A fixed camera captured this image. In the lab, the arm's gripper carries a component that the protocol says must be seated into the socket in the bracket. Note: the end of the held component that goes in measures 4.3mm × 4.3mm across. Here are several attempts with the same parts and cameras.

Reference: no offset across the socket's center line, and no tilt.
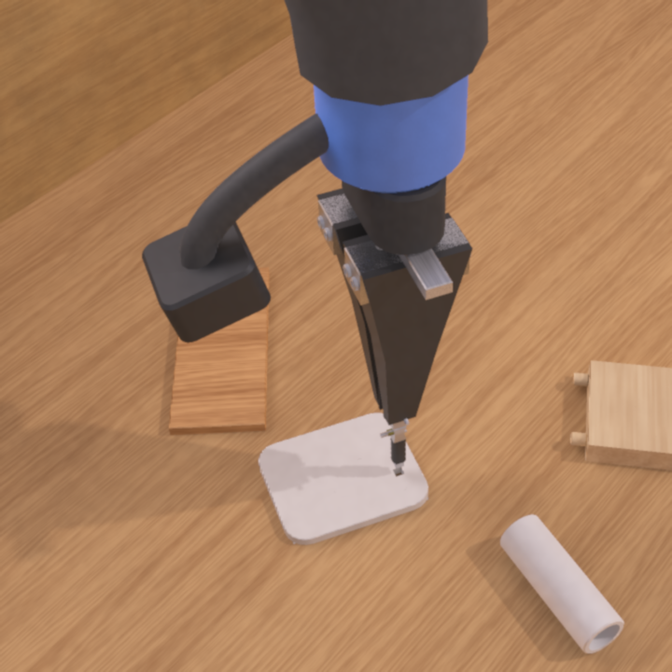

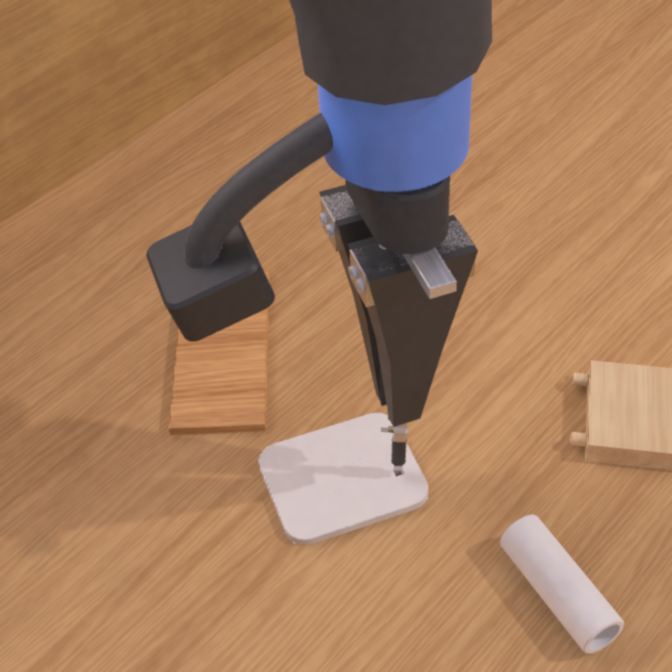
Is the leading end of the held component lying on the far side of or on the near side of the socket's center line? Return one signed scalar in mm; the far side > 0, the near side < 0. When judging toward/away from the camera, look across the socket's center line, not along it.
-1.5

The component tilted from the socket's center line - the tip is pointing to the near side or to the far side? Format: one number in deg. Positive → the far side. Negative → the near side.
-4
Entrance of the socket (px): (398, 471)
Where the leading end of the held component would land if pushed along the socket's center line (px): (398, 473)
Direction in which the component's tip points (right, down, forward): [0.01, 0.74, 0.67]

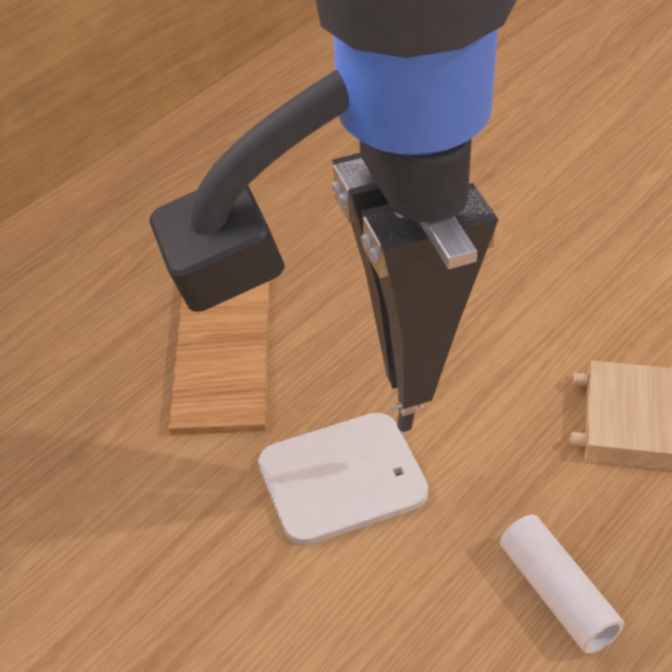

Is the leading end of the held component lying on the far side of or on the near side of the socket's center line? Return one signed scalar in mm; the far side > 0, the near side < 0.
2.9

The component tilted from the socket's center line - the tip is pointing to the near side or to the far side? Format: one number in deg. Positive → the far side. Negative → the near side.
13
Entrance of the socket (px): (398, 471)
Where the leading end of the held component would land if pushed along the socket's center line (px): (403, 467)
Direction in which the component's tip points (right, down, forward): [-0.03, 0.51, 0.86]

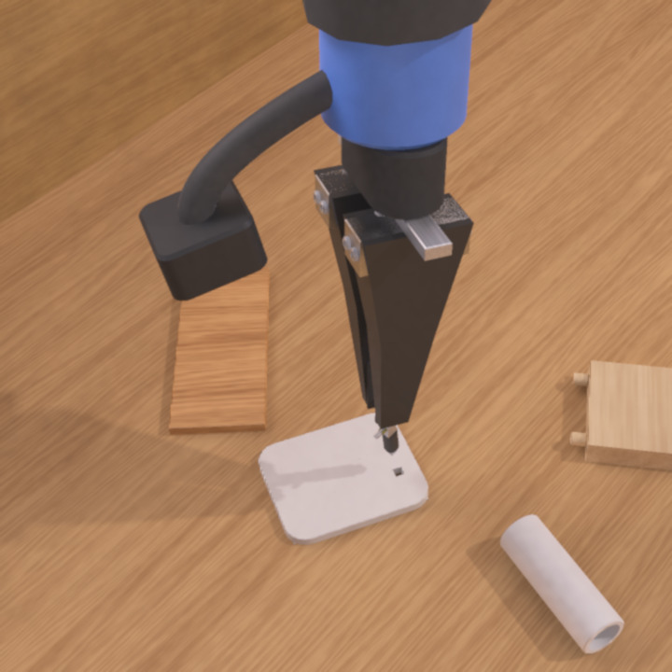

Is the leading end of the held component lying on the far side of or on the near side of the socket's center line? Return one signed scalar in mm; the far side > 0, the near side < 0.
1.7

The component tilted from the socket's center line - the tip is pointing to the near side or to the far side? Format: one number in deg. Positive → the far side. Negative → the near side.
11
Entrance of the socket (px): (398, 471)
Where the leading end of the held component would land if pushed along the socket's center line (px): (392, 468)
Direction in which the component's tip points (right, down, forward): [0.10, 0.54, 0.84]

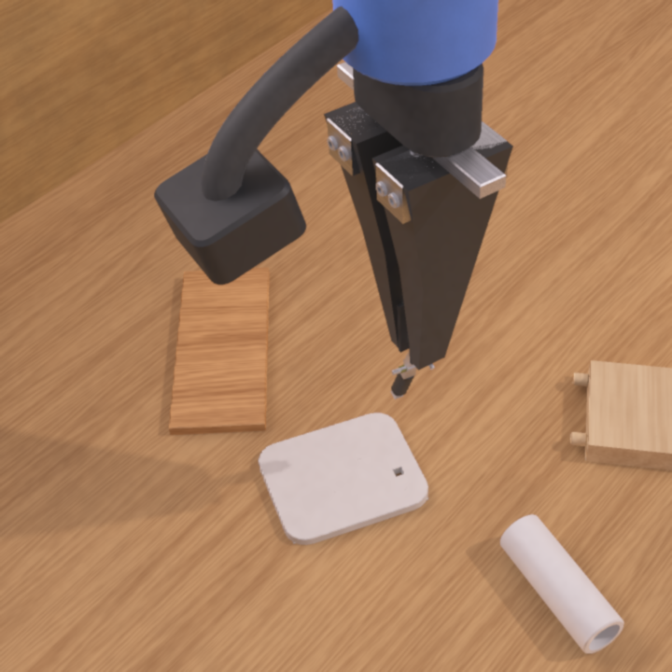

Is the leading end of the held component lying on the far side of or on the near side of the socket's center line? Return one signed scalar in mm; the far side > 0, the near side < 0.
3.9

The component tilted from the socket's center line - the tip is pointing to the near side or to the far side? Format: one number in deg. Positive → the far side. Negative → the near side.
12
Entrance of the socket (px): (398, 471)
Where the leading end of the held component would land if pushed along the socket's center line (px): (397, 465)
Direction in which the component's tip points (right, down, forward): [-0.18, 0.51, 0.84]

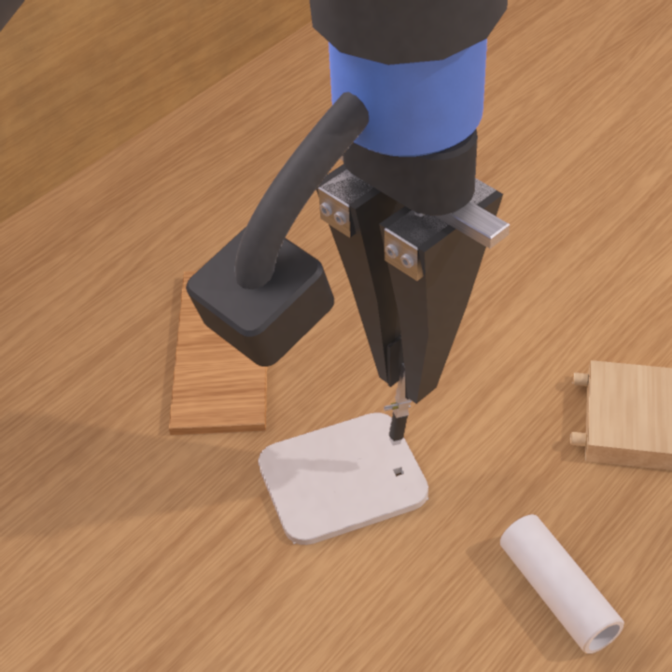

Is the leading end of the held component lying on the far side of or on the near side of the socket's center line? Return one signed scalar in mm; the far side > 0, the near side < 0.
2.7

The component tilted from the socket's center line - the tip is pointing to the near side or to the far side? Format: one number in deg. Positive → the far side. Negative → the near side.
-3
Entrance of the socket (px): (398, 471)
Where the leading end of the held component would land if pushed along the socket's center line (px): (395, 467)
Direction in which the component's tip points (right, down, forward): [-0.09, 0.72, 0.69]

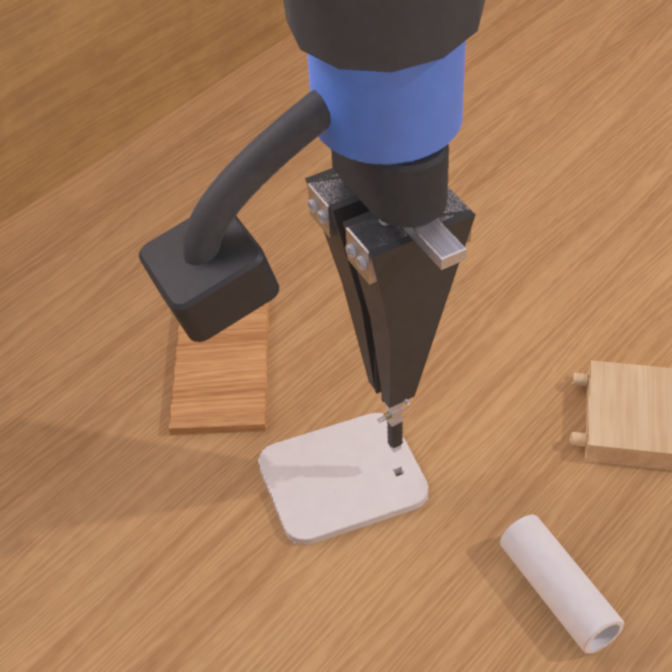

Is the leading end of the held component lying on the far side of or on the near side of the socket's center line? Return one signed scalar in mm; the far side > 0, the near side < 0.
-0.1

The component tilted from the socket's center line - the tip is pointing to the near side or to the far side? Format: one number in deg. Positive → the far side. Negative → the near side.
0
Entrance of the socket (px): (398, 471)
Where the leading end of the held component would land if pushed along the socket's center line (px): (395, 471)
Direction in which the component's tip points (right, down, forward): [0.04, 0.69, 0.72]

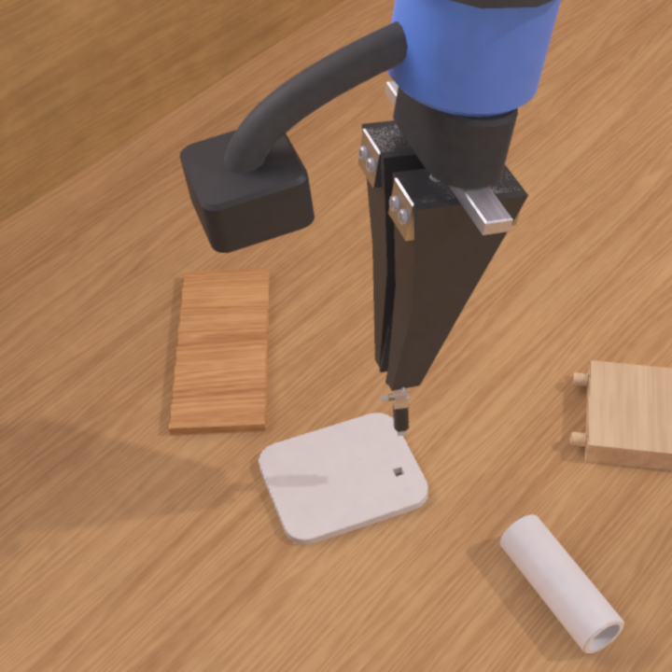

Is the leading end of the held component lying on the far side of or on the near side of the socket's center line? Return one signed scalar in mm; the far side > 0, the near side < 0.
-5.4

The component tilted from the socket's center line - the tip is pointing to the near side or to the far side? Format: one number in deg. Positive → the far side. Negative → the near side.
2
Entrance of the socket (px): (398, 471)
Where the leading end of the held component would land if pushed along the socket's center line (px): (401, 480)
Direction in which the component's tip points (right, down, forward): [0.06, 0.67, 0.74]
